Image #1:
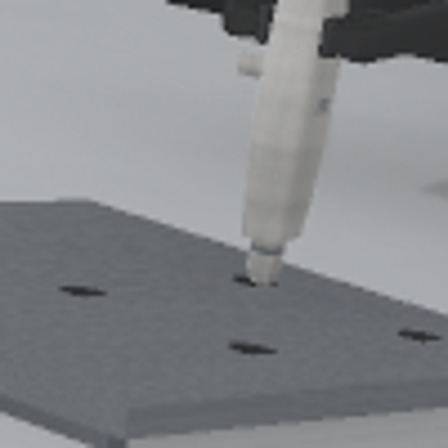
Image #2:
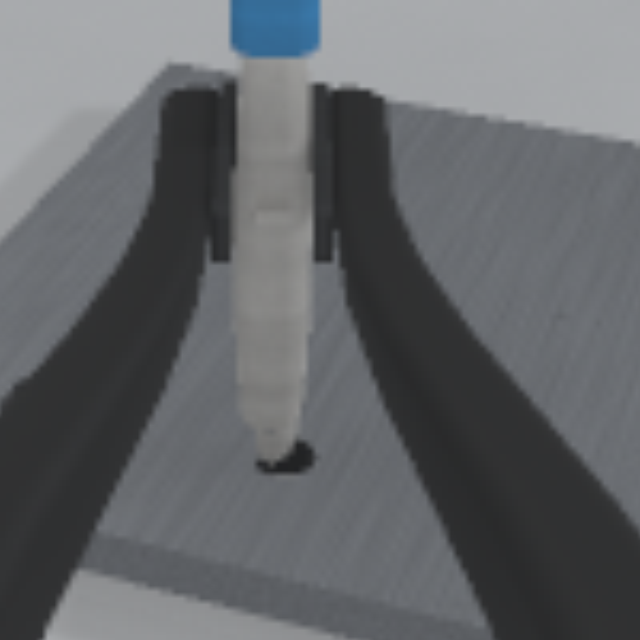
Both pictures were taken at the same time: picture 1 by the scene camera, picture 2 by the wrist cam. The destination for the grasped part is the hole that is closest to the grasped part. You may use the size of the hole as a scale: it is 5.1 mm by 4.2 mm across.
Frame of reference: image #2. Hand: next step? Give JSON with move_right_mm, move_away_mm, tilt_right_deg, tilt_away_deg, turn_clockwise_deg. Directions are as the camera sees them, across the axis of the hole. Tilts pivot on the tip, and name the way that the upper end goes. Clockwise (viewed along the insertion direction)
{"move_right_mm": 1.0, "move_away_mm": -0.3, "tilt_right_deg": 0, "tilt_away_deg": 0, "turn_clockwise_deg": 20}

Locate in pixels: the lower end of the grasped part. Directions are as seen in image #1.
[263, 283]

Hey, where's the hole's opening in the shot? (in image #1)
[255, 282]

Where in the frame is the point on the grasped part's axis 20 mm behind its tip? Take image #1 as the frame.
[292, 114]

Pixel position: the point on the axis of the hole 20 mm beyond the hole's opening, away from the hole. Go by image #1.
[285, 113]

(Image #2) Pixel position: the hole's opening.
[282, 456]

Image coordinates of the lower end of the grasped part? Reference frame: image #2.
[270, 453]

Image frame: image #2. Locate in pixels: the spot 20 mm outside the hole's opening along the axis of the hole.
[285, 246]

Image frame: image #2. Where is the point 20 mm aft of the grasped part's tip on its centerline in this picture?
[272, 242]

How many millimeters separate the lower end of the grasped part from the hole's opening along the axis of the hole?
0 mm

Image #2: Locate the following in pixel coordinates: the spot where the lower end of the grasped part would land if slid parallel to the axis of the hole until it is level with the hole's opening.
[270, 454]

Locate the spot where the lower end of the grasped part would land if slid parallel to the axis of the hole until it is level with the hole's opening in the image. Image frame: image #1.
[262, 284]

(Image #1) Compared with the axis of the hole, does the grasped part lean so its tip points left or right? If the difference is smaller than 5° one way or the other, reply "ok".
ok

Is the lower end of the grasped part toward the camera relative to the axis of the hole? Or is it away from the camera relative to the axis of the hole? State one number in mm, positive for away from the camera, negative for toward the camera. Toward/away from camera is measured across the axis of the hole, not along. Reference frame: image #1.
-1
